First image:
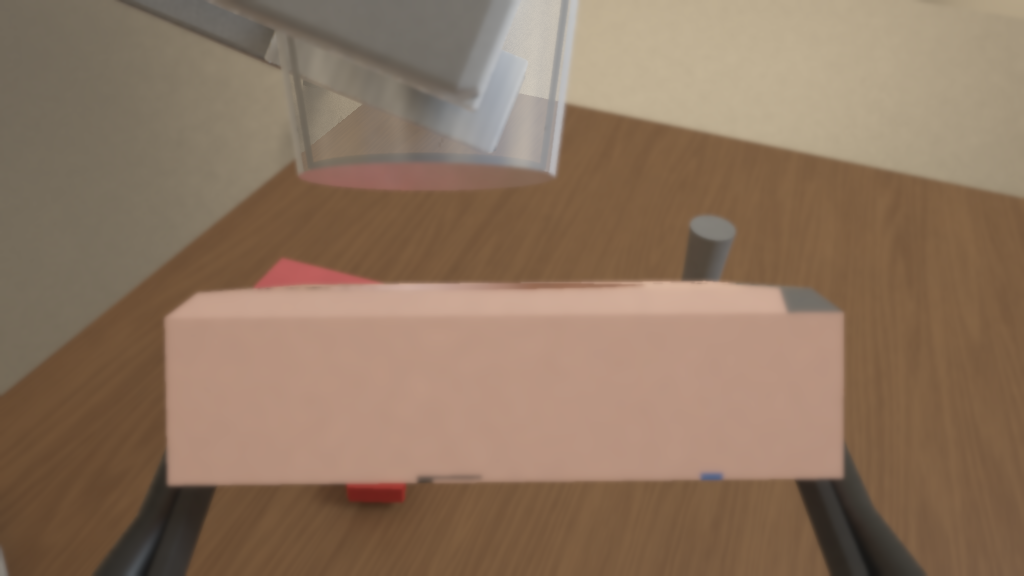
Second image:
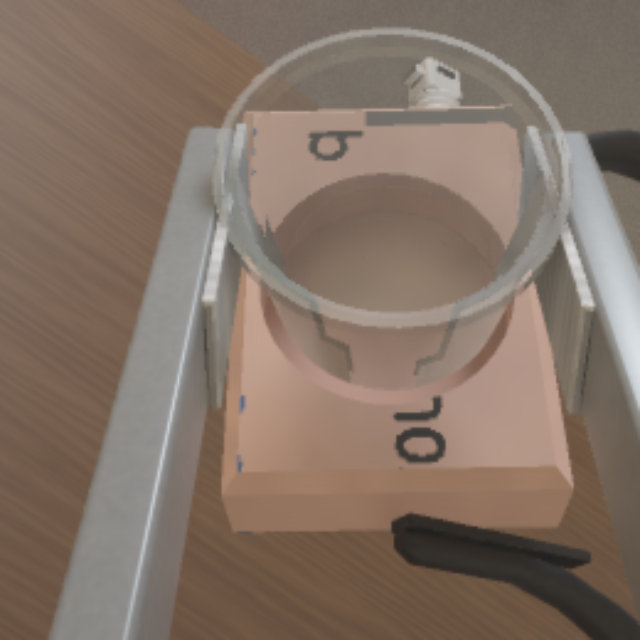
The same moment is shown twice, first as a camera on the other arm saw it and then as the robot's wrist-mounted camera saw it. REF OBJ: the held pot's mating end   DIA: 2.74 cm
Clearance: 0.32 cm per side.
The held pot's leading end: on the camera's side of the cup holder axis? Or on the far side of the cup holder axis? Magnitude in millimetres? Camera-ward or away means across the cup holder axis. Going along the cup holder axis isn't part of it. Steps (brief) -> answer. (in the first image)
The first image: leading end at (428, 178), cup holder at (488, 286)
The second image: leading end at (388, 279), cup holder at (386, 279)
Let g be the gap along the axis, d the offset away from the first image's camera, and s the offset to the right in the first image
s ≈ -6.4 mm
In the first image it looks 11.7 mm out along the axis: 1.0 g + 0.02 d = 11.7
In the second image it looks 0.2 mm across the axis (right is positive): -0.99 d - 0.12 s = 0.2
Solving: g = 11.7 mm, d = 0.6 mm
Answer: far side, 0.6 mm
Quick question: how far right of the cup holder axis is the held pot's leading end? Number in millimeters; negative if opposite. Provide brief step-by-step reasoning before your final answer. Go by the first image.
Leading end at (428, 178), cup holder at (488, 286)
Gap along the axis ≈ 11.7 mm
Pushed straight in, it lands at (429, 286)
Its miss has a component of 59.0 px left
Scale that way ≈ 9.19 px/mm
Offset = 59.0 / 9.19 = 6.4 mm
Answer: -6.4
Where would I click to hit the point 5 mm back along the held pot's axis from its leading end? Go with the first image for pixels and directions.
(428, 132)
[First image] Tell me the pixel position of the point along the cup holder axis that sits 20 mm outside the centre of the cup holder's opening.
(487, 101)
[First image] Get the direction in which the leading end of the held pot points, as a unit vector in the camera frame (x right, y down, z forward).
[0.01, 1.00, 0.02]
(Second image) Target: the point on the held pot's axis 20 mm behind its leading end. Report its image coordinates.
(390, 185)
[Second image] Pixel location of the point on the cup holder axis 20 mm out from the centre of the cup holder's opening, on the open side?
(387, 195)
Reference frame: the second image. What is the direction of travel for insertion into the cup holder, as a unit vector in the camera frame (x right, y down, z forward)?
[0.04, 0.66, 0.75]
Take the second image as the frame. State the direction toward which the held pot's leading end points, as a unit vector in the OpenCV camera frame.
[0.04, 0.66, 0.75]
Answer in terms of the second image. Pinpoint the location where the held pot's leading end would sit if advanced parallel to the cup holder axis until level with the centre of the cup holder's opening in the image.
(387, 324)
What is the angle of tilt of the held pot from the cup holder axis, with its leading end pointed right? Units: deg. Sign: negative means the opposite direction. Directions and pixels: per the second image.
0
